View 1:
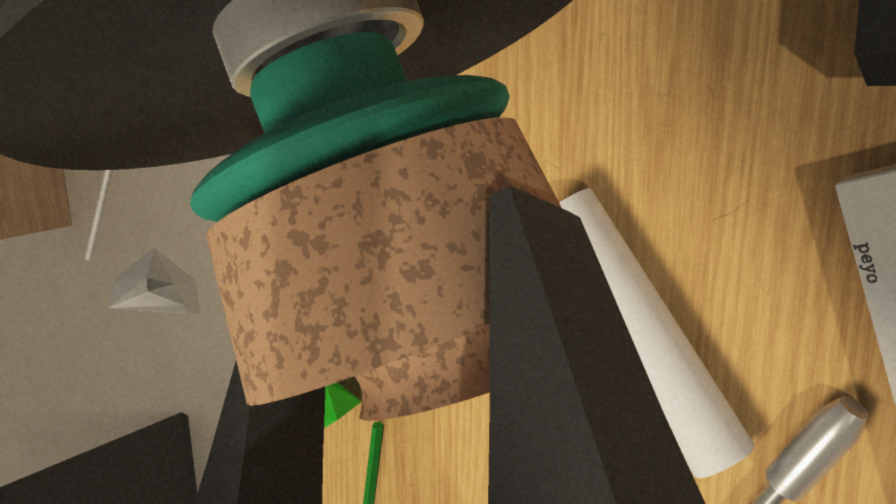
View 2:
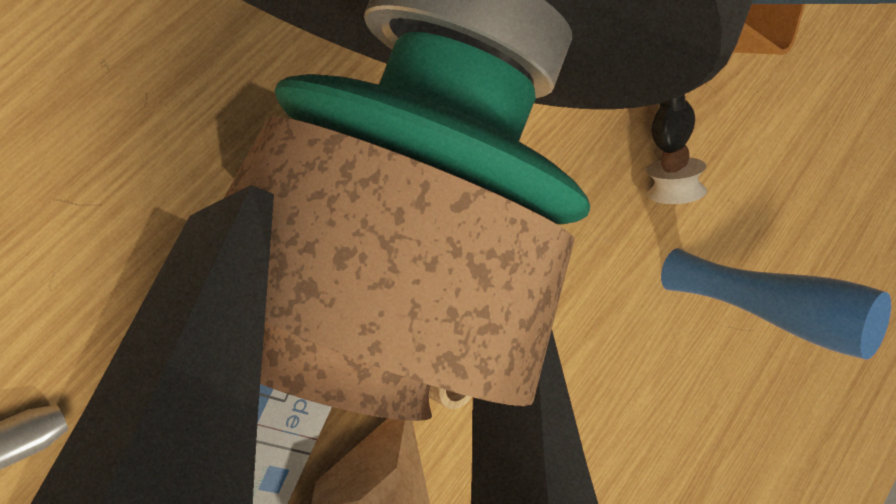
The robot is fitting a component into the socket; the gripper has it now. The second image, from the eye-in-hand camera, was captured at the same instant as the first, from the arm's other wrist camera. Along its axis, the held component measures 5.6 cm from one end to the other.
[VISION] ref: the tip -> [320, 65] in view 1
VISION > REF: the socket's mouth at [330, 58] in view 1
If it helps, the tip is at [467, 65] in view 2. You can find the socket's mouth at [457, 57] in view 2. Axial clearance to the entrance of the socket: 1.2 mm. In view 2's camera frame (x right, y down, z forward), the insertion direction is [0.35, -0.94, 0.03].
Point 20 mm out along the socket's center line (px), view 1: [372, 172]
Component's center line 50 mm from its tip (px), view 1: [431, 355]
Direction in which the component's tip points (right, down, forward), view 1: [-0.36, -0.93, 0.01]
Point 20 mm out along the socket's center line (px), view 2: [414, 171]
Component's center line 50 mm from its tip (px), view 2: [354, 355]
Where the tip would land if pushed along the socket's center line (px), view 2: [470, 58]
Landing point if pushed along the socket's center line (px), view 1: [317, 58]

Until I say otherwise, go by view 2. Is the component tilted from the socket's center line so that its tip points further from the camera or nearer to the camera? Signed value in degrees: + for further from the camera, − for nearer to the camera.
-0.8

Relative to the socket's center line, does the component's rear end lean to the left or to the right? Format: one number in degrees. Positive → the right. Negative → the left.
-0.6

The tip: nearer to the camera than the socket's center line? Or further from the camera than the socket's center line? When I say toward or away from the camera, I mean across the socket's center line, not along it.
Nearer

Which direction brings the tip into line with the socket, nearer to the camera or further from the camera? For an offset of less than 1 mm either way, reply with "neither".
Further

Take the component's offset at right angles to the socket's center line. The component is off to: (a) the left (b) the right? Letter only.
b

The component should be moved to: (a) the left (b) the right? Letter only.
a

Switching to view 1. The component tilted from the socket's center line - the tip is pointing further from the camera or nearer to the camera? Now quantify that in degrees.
Nearer, 0.6°
